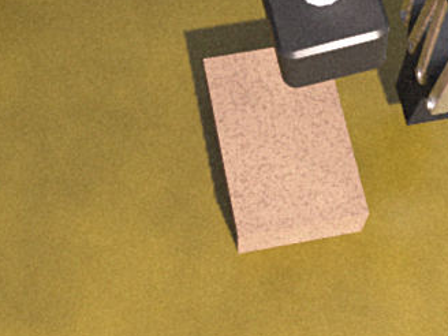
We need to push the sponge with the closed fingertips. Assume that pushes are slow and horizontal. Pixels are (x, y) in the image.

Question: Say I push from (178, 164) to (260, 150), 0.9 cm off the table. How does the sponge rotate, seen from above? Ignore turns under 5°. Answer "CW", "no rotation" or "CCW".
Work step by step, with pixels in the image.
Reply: In the image, it goes mostly right.
The center of mass is at (281, 144).
The push's line passes through the center of mass.
Pushing right, through the center of mass, slides it with almost no turn.
Answer: no rotation
